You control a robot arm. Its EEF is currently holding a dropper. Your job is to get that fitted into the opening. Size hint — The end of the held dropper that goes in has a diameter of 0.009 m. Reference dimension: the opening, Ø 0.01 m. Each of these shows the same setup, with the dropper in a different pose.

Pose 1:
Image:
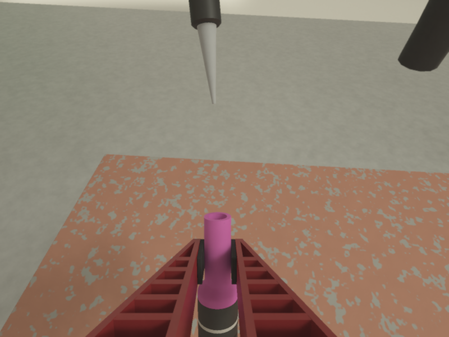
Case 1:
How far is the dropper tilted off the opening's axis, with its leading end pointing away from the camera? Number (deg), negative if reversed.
7
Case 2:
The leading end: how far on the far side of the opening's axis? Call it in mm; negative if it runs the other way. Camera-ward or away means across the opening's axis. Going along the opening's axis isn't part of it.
3.0
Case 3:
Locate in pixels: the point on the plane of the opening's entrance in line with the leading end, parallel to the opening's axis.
(214, 214)
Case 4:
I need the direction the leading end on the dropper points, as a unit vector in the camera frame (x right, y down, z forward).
[0.09, 0.96, 0.25]

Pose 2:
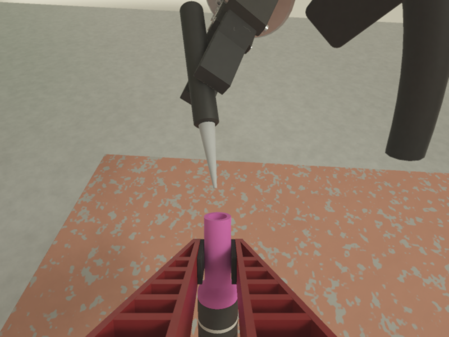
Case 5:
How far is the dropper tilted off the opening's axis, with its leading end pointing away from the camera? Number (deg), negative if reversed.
-18
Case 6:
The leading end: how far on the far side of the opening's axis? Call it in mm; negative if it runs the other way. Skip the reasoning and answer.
1.6
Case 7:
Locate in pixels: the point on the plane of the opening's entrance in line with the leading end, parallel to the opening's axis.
(215, 215)
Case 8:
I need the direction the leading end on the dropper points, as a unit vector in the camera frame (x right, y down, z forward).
[0.14, 0.98, -0.17]

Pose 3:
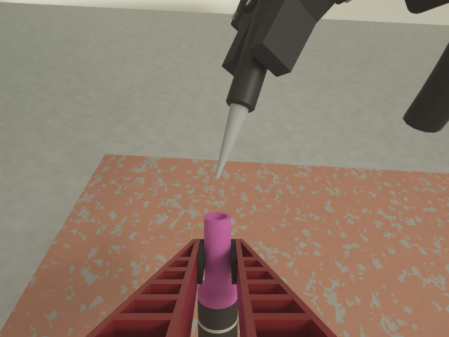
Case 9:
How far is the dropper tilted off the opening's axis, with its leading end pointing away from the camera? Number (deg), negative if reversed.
-8
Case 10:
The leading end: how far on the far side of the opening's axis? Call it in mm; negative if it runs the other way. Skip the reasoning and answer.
-10.3
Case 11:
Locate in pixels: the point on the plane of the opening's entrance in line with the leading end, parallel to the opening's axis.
(216, 223)
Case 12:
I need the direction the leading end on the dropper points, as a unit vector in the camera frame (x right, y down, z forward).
[-0.31, 0.95, -0.01]

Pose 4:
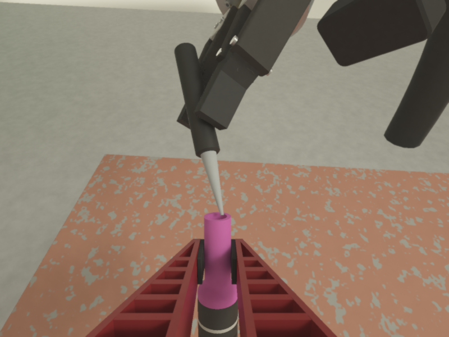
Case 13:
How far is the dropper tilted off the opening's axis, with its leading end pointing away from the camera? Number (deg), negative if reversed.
-24
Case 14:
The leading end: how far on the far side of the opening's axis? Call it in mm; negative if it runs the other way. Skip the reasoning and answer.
0.3
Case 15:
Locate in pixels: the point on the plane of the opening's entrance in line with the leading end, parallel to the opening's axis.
(222, 216)
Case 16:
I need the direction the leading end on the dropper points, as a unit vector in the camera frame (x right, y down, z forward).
[0.23, 0.94, -0.26]

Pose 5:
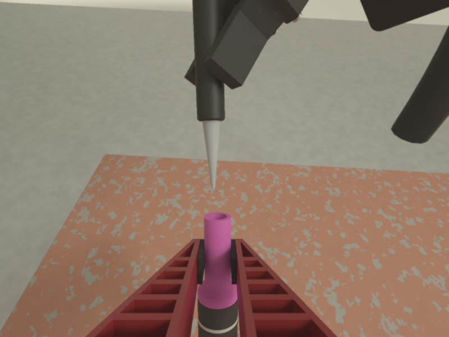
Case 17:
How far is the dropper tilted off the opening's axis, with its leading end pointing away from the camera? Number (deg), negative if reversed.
1
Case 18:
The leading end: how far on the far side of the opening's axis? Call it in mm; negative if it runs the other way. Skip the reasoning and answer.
3.5
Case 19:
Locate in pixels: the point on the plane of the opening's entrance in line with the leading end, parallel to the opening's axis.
(213, 214)
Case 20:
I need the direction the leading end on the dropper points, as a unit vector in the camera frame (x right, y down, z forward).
[0.02, 0.99, 0.16]

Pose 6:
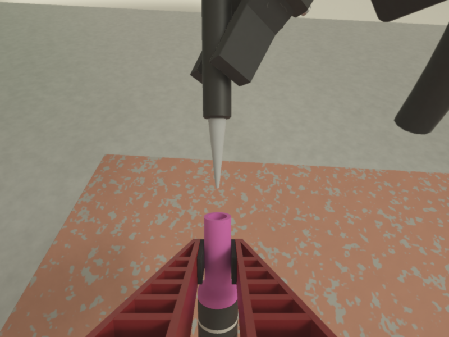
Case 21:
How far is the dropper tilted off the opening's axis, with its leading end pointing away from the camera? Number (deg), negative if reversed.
0
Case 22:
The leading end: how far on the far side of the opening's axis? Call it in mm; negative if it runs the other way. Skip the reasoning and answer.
0.0
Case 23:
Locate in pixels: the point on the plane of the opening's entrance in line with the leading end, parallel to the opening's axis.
(217, 216)
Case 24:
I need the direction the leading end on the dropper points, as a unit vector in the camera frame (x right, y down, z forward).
[0.00, 0.99, 0.13]

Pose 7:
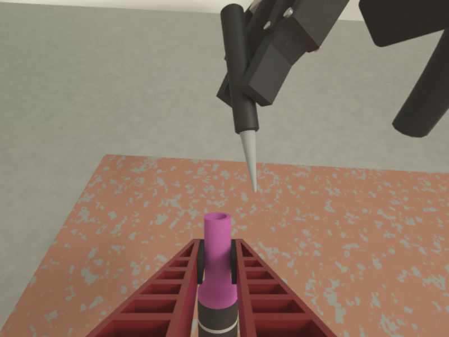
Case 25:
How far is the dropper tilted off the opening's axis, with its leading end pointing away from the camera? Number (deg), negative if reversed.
-10
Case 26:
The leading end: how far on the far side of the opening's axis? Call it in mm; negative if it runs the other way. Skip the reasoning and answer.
14.5
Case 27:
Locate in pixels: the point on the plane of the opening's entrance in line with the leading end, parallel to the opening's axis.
(254, 208)
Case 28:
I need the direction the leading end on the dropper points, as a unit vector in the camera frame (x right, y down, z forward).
[0.12, 0.99, -0.04]

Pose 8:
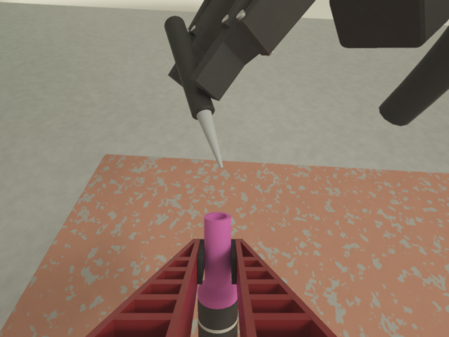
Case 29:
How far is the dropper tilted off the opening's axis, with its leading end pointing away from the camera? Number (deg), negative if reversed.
-26
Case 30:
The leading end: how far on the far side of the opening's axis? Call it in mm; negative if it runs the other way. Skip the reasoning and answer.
8.3
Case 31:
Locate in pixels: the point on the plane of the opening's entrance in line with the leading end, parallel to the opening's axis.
(221, 211)
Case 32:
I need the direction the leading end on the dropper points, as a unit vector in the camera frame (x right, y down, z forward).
[0.30, 0.91, -0.29]
